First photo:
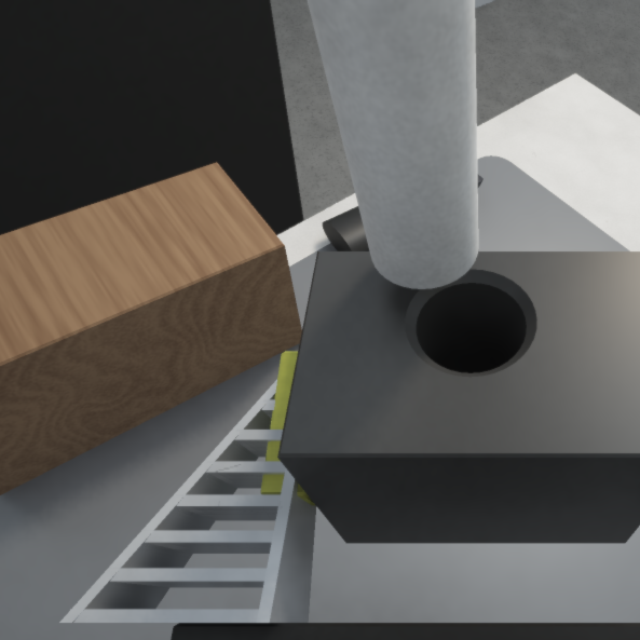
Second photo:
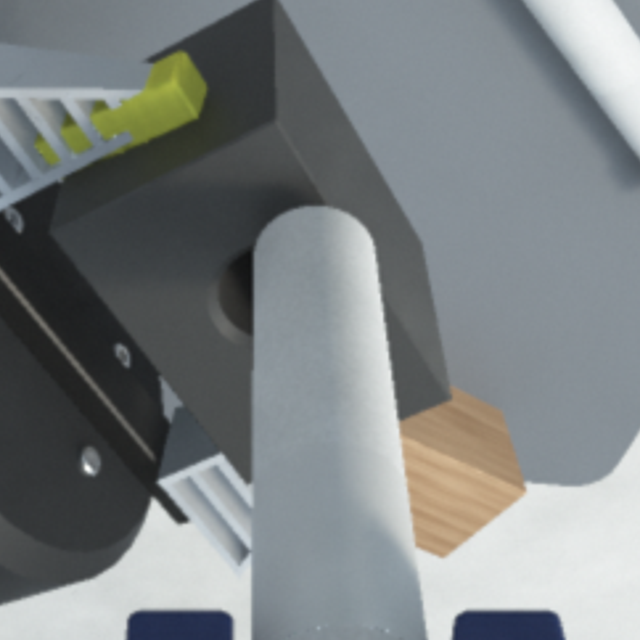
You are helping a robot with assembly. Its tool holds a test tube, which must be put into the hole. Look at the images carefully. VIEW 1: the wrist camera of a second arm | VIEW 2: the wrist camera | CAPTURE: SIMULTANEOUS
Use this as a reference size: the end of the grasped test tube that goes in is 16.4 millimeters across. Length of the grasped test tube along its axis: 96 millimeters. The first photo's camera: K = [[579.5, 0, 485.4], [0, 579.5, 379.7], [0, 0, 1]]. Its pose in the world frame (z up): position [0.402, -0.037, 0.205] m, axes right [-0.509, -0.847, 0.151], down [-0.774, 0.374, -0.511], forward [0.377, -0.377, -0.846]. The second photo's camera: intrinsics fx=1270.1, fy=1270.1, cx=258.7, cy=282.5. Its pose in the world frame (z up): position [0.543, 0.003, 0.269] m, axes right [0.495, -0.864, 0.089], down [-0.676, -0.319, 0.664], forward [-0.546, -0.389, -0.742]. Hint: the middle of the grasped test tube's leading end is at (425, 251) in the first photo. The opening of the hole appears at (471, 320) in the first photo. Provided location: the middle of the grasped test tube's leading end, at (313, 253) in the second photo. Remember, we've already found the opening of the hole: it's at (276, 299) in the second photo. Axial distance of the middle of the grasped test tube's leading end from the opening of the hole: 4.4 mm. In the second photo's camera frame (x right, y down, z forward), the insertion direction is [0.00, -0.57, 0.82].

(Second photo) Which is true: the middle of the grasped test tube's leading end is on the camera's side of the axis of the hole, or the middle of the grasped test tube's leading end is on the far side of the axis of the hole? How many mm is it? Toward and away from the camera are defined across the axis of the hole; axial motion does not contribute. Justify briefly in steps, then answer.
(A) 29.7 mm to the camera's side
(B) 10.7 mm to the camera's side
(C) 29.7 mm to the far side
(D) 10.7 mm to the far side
The second photo: tip at (313, 253), hole at (276, 299)
The first photo: tip at (425, 251), hole at (471, 320)
Let g be the gap along the axis, d the offset away from the second photo's camera, and s the offset to the right in the second photo
s ≈ 5.5 mm
In the second photo it looks -6.2 mm out along the axis: 0.58 g + 0.81 d - 0.02 s = -6.2
In the first photo it looks 10.7 mm out along the axis: 0.59 g - 0.39 d + 0.7 s = 10.7
Solving: g = 4.5 mm, d = -10.7 mm
So: B
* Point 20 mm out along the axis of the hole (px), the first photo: (467, 222)
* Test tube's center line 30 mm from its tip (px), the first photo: (400, 59)
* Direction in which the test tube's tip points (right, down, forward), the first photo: [0.00, 0.50, 0.86]
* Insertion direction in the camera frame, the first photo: [0.00, 0.50, 0.86]
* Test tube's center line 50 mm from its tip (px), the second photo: (330, 517)
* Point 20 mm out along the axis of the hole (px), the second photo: (278, 388)
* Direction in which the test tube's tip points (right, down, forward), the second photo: [0.00, -0.57, 0.82]
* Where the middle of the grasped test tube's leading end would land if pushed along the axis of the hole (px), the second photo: (312, 236)
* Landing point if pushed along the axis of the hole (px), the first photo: (427, 270)
